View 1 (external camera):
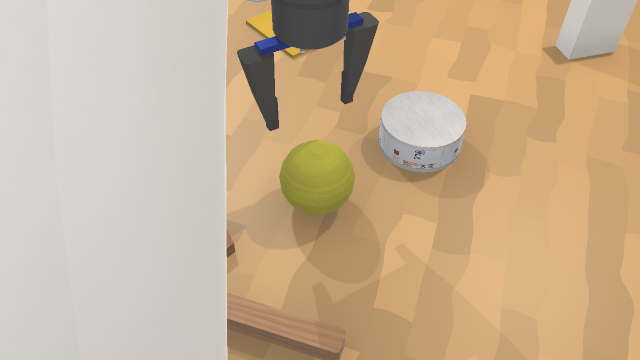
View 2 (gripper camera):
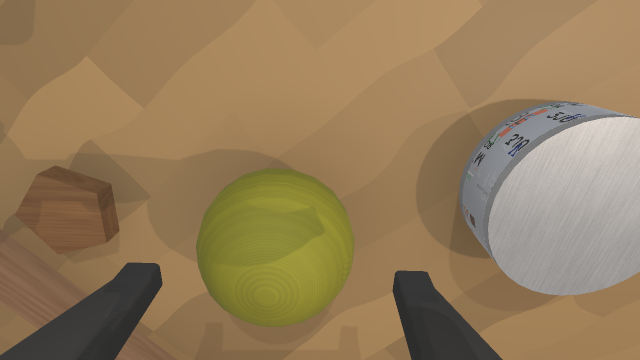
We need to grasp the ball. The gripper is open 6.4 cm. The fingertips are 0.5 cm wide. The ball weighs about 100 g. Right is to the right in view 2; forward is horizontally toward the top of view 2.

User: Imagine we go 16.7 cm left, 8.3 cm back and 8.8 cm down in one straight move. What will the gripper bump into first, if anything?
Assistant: The ball
